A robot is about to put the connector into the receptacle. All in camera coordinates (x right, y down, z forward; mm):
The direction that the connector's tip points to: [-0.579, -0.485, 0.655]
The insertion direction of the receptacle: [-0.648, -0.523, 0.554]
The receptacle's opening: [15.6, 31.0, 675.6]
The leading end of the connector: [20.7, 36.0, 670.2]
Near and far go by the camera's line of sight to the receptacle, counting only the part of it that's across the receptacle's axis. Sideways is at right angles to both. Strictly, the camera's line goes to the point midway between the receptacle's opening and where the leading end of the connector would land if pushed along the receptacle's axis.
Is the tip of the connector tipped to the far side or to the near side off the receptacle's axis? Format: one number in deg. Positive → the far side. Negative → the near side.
7.2

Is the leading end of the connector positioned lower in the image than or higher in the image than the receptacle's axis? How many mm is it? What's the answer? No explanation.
lower, 0.6 mm

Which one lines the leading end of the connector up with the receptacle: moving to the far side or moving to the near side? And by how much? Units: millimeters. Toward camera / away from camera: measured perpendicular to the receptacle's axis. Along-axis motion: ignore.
far side, 0.5 mm
